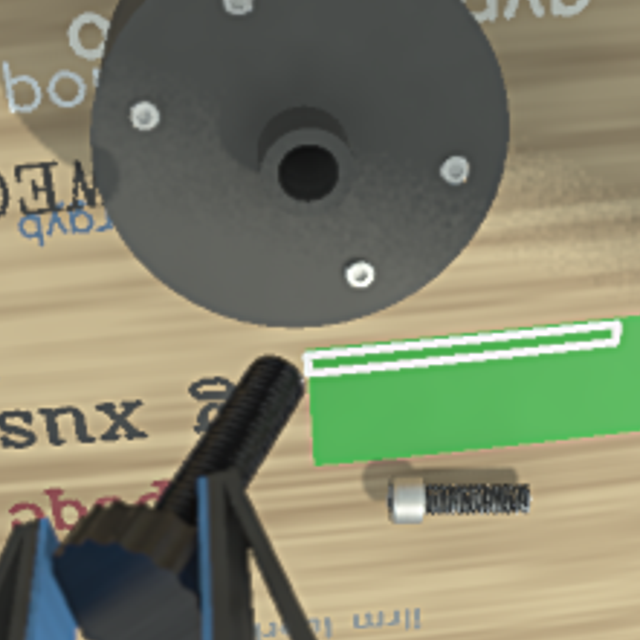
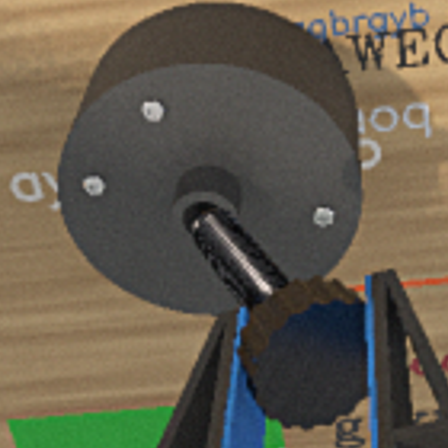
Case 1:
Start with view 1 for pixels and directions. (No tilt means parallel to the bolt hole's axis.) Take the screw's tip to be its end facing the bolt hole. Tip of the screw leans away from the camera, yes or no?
No
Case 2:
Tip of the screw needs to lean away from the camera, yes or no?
Yes
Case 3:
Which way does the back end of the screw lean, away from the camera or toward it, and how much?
Away from the camera, 4 degrees.
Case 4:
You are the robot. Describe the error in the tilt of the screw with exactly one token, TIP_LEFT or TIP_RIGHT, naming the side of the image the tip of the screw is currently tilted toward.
TIP_RIGHT
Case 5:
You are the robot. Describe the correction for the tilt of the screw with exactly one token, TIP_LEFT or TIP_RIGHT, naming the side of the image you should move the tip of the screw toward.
TIP_LEFT
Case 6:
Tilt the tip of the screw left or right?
Left
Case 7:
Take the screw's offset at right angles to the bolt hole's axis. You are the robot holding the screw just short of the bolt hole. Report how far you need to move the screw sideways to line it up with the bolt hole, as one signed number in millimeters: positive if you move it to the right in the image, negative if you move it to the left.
+8.3 mm
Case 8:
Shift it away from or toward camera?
Toward
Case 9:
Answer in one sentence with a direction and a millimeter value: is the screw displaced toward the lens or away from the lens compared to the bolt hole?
It is displaced 15.9 mm away from the lens.
